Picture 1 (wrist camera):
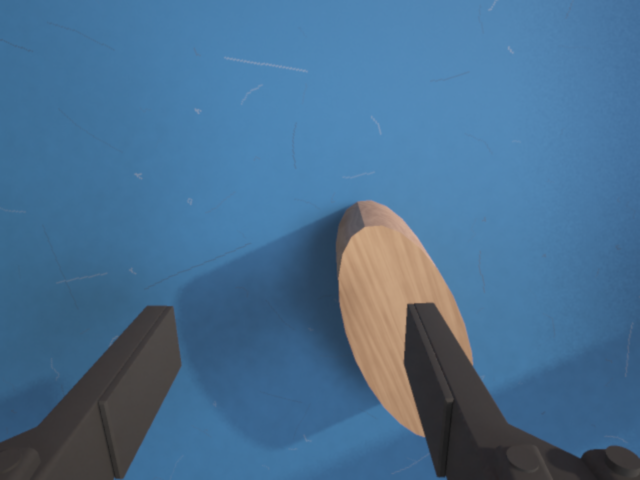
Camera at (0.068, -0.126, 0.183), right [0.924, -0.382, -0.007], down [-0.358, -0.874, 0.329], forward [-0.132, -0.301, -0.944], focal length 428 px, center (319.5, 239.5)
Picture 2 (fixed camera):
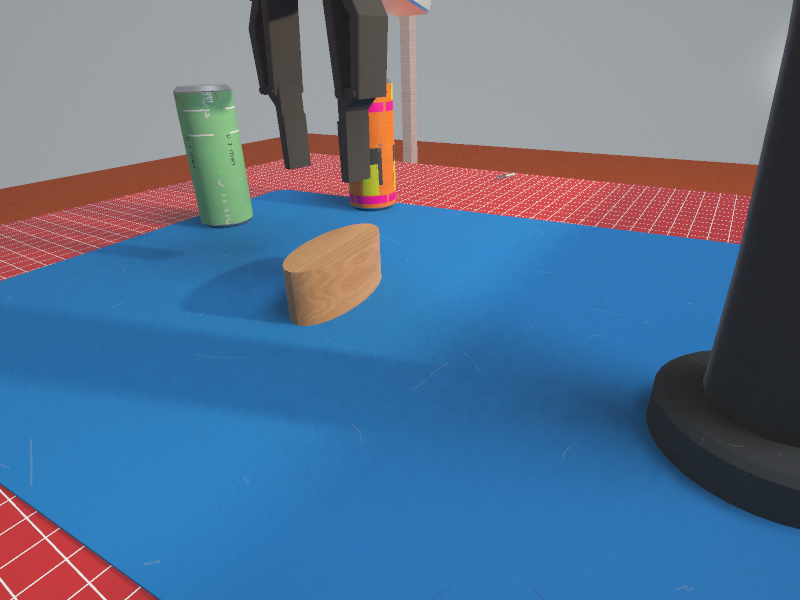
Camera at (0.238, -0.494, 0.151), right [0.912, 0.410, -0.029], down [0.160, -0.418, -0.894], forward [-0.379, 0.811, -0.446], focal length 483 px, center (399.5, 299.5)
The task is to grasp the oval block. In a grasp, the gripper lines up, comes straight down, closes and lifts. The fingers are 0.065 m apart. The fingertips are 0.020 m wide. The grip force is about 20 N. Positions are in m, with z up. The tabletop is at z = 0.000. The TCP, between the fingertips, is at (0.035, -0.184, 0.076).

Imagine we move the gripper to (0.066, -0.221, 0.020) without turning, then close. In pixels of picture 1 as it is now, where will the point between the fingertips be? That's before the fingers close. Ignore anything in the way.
(401, 310)

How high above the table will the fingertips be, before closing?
0.020 m

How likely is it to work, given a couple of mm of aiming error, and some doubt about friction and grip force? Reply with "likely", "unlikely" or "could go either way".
likely
